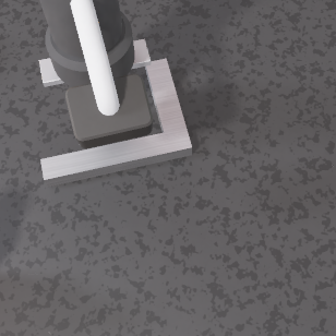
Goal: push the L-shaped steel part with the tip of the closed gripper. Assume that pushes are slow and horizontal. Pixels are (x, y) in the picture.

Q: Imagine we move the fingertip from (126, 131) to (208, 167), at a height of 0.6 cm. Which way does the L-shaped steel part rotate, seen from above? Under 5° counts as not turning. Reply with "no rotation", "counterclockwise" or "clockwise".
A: clockwise
